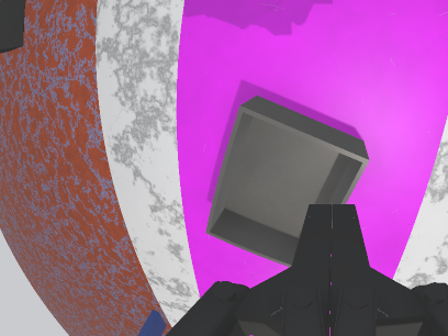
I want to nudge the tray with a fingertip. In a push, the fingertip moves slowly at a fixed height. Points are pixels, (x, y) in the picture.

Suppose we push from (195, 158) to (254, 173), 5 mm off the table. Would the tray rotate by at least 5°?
No
